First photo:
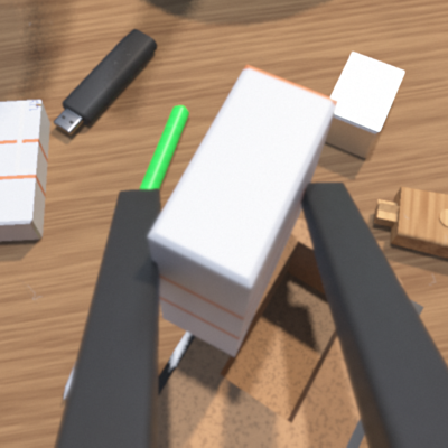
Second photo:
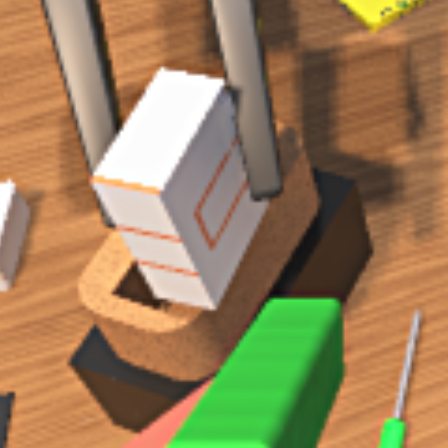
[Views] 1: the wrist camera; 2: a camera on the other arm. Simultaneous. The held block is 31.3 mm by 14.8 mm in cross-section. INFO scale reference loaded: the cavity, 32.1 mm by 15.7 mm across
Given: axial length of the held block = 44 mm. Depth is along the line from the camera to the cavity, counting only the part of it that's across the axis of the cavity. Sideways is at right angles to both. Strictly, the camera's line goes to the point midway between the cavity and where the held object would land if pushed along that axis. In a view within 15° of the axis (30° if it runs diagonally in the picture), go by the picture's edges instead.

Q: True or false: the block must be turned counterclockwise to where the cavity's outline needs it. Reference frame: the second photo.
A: False
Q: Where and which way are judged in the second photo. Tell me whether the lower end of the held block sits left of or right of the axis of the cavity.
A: right
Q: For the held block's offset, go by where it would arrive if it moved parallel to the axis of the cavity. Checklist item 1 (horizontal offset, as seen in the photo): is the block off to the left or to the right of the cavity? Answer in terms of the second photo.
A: Right
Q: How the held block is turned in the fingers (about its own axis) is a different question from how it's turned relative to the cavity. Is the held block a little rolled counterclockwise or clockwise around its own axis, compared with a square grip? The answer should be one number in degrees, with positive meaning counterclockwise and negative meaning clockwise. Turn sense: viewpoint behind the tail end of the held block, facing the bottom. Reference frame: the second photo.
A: -29
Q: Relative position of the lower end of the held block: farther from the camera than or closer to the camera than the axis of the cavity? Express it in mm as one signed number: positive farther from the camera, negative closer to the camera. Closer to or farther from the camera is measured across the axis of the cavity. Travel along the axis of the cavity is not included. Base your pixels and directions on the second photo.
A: -12.5
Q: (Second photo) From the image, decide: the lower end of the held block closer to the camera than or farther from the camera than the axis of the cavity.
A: closer
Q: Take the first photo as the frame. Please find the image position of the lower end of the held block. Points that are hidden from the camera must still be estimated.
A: (234, 265)
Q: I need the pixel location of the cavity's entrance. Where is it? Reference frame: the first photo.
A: (295, 325)
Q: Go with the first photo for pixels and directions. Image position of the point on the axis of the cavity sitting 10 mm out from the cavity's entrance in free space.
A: (301, 312)
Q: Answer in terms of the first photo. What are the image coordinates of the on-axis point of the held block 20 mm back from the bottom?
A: (239, 227)
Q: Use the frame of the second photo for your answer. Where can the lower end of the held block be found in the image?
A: (215, 250)
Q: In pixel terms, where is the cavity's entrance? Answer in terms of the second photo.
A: (173, 251)
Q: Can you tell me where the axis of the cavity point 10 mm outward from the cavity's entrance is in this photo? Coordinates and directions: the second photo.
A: (161, 227)
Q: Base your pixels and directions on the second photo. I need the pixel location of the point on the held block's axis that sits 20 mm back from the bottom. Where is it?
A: (191, 198)
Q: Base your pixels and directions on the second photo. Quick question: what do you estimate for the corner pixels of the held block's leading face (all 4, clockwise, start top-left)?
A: (215, 197), (265, 207), (214, 308), (162, 296)
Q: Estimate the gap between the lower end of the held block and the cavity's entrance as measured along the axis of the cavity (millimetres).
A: 9.1
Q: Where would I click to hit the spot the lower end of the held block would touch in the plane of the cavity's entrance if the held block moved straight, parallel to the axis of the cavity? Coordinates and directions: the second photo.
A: (224, 272)
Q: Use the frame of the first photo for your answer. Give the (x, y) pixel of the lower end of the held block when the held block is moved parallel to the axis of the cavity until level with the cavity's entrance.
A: (232, 279)
